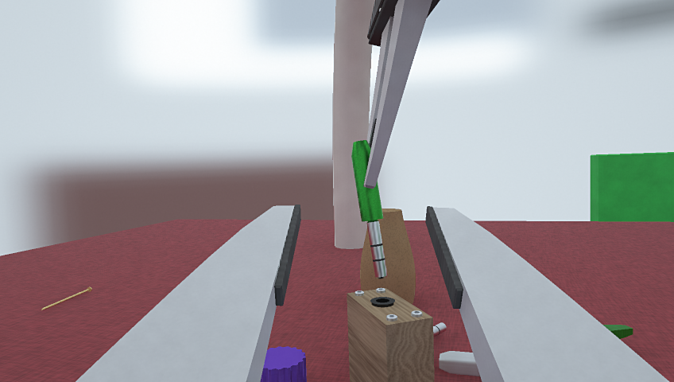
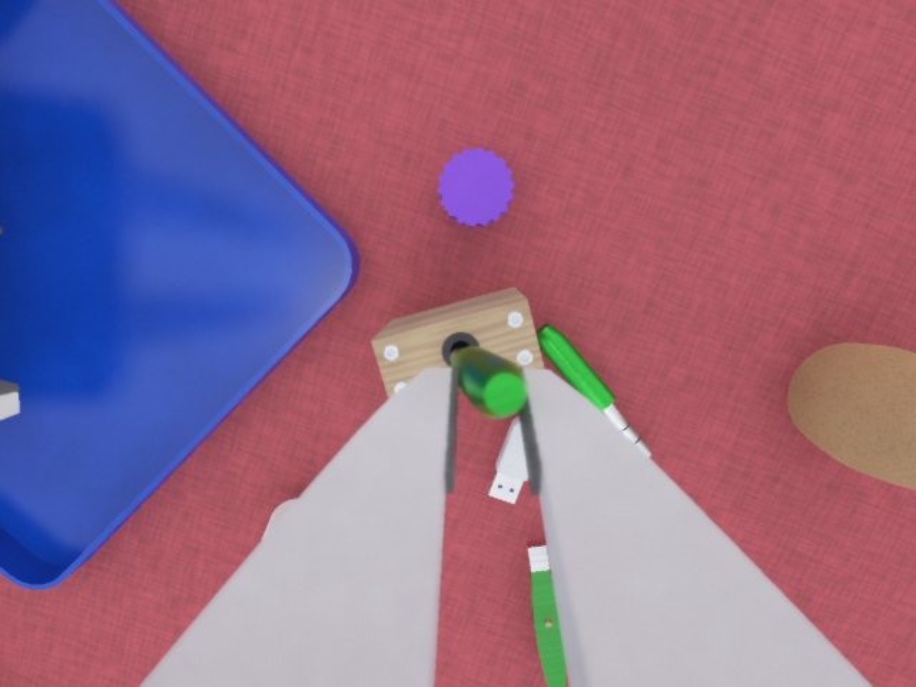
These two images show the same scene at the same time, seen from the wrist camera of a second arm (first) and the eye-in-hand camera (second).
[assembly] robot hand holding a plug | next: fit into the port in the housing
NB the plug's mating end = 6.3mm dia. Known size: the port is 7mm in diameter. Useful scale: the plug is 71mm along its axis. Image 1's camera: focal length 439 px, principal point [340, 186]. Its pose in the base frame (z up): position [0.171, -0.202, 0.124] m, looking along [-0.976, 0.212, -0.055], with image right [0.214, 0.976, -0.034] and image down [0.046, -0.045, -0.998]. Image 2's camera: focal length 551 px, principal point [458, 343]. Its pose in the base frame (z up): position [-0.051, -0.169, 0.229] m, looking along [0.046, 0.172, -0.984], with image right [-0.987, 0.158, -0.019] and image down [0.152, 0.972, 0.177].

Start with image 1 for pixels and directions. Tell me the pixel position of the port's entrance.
[382, 300]

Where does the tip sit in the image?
[381, 277]

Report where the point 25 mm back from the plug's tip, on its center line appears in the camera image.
[374, 229]

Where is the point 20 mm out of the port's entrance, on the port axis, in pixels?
[381, 262]

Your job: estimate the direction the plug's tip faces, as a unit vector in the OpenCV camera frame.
[0.15, 0.99, -0.07]

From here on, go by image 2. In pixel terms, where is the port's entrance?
[461, 351]

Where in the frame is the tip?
[460, 358]

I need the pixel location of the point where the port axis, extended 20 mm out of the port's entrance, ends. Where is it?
[460, 364]

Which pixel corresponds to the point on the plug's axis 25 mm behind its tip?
[470, 366]

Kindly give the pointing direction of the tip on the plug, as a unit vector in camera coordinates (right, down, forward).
[-0.11, -0.06, 0.99]

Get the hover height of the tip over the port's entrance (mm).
11.9 mm

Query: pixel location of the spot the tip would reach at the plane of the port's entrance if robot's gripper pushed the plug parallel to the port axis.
[460, 350]

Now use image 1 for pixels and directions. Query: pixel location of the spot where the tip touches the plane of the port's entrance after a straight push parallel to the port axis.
[382, 300]

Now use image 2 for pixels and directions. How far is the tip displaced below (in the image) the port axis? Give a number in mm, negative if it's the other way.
-0.1

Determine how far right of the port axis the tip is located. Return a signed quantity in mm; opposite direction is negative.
-0.1

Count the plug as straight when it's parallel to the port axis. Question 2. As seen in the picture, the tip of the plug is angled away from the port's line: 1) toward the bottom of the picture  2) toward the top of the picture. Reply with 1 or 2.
1

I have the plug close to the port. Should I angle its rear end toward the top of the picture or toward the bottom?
Bottom

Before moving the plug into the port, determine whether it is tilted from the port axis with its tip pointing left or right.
left

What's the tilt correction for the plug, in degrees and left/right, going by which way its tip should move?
7° right
